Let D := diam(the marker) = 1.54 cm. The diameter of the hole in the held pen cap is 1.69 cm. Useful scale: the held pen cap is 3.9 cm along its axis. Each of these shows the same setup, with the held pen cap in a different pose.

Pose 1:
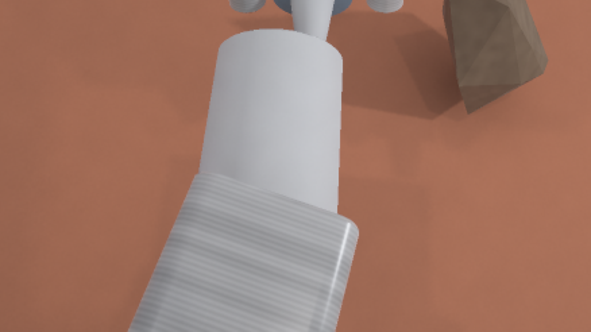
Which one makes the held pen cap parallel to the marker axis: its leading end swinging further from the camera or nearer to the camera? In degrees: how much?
further, 2 deg

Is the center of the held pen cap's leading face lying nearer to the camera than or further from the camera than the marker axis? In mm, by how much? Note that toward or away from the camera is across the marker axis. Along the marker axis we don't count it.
further, 2.7 mm

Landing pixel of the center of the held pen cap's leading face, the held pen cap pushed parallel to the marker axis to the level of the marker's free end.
[281, 53]

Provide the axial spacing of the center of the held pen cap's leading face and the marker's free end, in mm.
0.9 mm

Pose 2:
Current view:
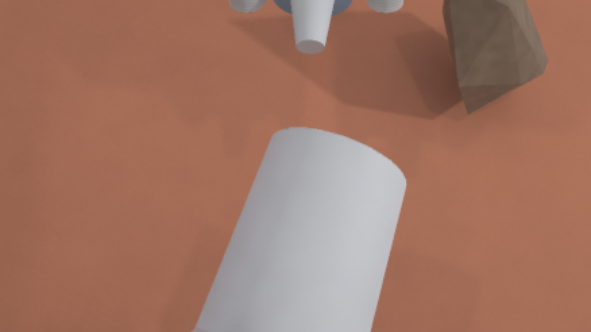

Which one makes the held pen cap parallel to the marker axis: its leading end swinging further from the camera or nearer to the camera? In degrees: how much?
nearer, 2 deg

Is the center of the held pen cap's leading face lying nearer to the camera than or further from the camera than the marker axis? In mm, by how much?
further, 0.6 mm

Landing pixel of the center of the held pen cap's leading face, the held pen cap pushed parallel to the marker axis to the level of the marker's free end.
[338, 49]

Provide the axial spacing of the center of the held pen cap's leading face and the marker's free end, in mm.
18.5 mm

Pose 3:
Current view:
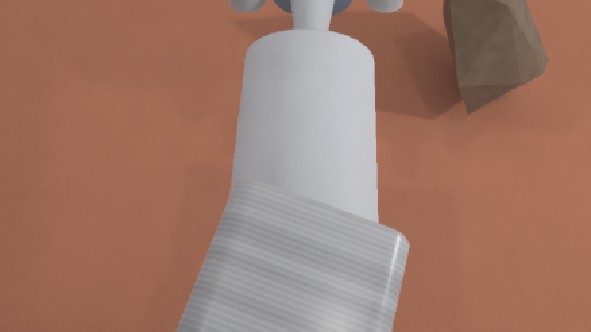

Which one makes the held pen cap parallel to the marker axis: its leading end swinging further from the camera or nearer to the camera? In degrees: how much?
0 deg

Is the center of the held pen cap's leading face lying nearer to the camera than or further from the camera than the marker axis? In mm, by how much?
0.0 mm

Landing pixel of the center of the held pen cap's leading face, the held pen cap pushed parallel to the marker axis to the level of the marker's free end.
[310, 46]

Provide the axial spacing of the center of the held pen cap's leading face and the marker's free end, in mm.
2.5 mm

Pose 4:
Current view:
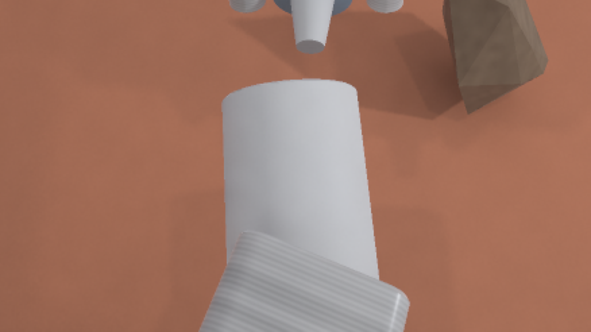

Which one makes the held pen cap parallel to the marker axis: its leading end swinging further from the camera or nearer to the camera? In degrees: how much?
further, 11 deg

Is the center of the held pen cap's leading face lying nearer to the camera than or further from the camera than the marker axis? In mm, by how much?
nearer, 0.4 mm

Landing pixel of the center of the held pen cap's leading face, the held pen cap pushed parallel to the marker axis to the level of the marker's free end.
[292, 44]

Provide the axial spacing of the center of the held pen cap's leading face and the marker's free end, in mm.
9.0 mm

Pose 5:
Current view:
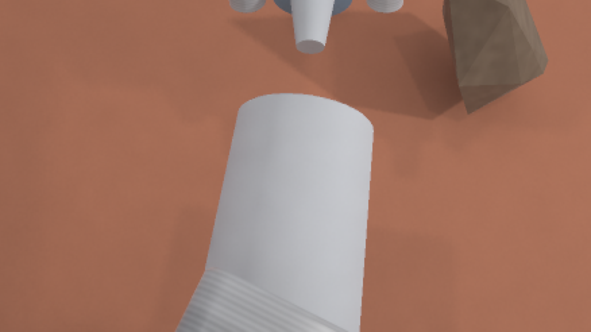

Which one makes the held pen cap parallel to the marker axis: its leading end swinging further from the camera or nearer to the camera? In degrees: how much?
0 deg

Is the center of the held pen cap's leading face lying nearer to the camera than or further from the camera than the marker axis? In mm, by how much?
further, 0.5 mm

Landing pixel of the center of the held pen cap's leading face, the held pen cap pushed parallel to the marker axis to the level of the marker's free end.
[308, 48]

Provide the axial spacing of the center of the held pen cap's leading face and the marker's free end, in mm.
12.7 mm

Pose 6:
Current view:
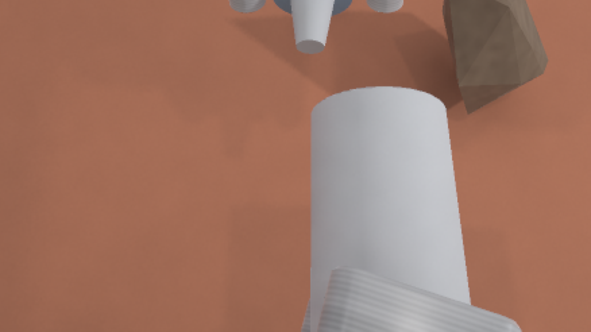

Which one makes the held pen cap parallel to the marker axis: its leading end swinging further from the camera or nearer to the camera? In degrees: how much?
further, 1 deg

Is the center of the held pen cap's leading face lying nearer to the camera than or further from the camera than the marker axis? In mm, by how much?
further, 1.6 mm

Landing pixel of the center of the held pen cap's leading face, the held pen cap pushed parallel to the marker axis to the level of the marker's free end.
[376, 52]

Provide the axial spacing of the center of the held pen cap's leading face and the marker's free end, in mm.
10.5 mm

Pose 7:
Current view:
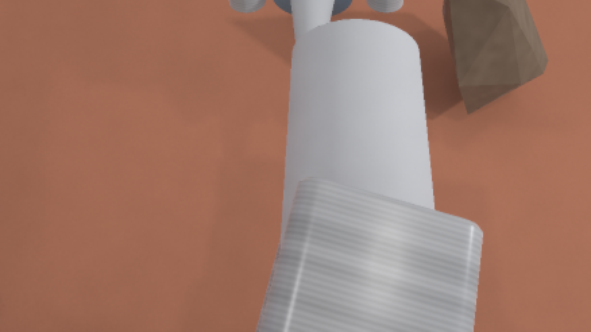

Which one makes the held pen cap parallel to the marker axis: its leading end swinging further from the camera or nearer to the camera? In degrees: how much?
nearer, 4 deg

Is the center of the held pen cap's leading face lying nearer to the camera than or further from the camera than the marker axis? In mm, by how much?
further, 0.7 mm

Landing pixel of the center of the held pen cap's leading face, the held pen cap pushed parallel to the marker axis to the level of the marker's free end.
[355, 50]

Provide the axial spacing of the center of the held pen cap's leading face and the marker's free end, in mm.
0.9 mm

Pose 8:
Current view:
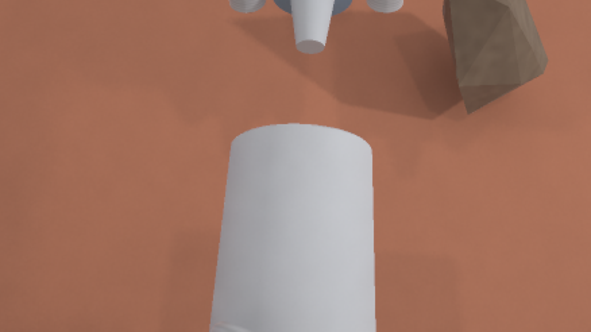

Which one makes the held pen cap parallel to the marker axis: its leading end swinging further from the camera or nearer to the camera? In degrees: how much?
0 deg

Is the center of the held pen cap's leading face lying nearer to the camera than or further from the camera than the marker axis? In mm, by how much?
further, 0.1 mm

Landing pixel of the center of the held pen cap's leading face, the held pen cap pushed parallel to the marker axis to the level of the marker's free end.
[306, 47]

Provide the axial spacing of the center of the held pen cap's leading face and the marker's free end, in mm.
16.9 mm
